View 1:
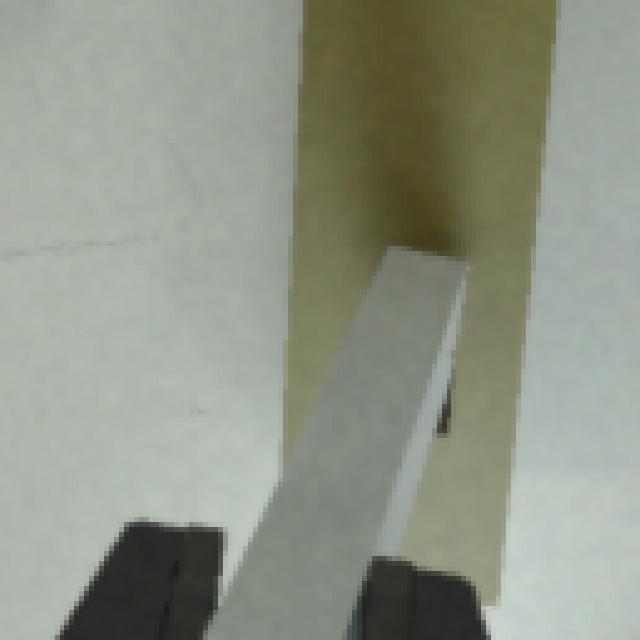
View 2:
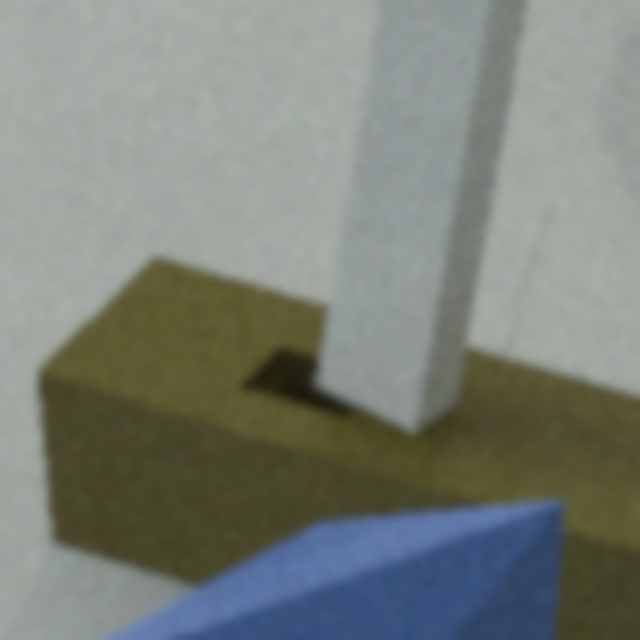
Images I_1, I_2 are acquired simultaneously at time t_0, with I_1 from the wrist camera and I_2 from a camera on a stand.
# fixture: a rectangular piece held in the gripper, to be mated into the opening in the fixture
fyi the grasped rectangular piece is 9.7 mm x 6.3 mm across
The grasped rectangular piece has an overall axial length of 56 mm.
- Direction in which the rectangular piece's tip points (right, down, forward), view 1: [0.30, -0.16, 0.94]
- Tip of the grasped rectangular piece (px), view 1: (420, 310)
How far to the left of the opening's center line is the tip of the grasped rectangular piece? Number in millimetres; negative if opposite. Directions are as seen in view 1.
-0.5
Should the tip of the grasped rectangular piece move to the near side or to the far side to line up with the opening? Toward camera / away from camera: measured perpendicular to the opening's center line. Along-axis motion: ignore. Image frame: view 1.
Far side
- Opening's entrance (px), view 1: (411, 379)
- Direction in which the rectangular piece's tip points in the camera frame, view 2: [-0.15, 0.76, 0.63]
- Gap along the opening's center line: 1.2 mm
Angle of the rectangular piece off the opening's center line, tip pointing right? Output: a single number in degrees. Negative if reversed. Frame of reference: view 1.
7
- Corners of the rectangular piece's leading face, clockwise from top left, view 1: (389, 245), (468, 262), (451, 374), (373, 356)
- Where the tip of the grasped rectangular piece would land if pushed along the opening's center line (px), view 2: (387, 406)
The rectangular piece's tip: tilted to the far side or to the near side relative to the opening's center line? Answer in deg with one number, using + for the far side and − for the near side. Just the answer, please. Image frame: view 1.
8
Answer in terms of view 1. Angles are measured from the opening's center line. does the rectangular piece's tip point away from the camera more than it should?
yes
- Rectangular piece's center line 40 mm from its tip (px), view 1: (322, 568)
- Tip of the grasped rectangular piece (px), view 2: (386, 393)
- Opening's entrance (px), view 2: (312, 382)
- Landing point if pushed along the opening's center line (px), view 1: (420, 302)
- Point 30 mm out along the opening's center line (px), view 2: (293, 68)
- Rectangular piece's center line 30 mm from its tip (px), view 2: (441, 72)
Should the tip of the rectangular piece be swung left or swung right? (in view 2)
It should be swung right.
